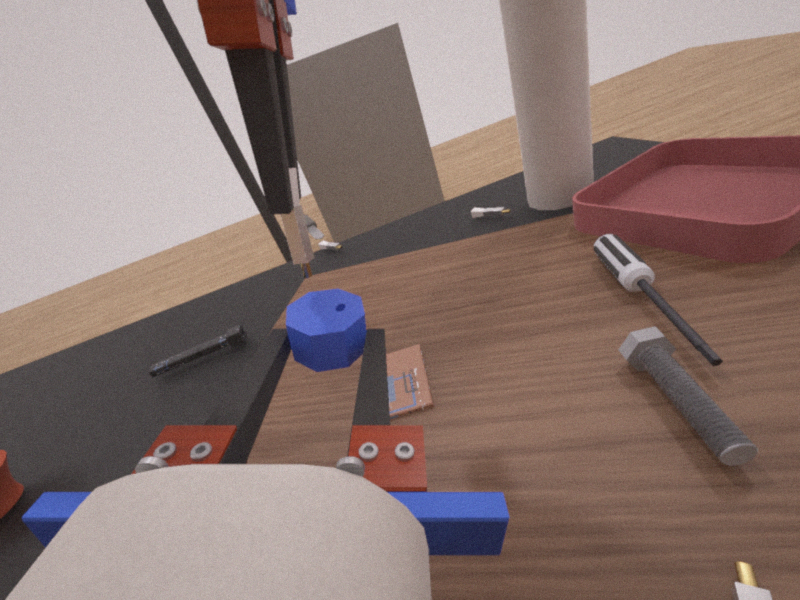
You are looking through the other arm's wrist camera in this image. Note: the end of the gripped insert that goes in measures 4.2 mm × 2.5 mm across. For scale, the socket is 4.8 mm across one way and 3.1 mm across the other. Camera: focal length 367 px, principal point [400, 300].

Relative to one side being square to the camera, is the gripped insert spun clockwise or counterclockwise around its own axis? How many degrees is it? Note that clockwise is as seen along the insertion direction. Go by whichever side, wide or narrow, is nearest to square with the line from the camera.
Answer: Hard to tell from this view: probably between 34° clockwise and 1° counterclockwise. I'd look again from closer, or from another side.

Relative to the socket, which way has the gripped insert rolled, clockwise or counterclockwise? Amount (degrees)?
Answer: Can't tell exactly from this view: somewhere between 18° clockwise and 16° counterclockwise. A closer look or another angle would help.

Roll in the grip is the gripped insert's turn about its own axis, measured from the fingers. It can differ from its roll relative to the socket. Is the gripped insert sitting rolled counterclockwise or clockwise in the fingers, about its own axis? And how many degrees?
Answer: Can't tell exactly from this view: somewhere between 37° clockwise and 2° clockwise. I'd look again from closer, or from another side.

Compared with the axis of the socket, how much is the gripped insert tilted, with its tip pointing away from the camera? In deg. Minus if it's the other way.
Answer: -15

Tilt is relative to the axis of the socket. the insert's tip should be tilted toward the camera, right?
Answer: no

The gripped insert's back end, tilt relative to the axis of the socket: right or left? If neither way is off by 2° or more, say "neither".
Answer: Left

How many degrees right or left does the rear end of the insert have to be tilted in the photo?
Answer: 5° right.

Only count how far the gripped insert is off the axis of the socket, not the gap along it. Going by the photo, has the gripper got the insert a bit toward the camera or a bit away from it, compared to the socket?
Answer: A bit away from the camera, 23 mm.

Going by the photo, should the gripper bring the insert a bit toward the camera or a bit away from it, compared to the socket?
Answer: A bit toward the camera, 23 mm.

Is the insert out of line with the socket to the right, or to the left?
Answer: left

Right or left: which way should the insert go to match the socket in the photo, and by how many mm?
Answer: Right, 10 mm

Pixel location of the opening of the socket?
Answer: [340, 307]

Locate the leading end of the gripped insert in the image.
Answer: [308, 276]

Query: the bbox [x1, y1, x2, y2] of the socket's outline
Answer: [335, 303, 345, 311]

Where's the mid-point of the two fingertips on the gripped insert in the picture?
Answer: [287, 207]

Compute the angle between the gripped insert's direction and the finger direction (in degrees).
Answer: 10°

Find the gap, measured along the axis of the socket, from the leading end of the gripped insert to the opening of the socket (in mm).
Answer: 1 mm

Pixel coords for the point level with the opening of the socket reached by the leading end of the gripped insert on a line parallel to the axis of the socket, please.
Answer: [308, 278]

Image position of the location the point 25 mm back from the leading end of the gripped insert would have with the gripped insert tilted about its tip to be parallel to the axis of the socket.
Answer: [297, 216]

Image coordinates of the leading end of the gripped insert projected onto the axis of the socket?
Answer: [340, 305]
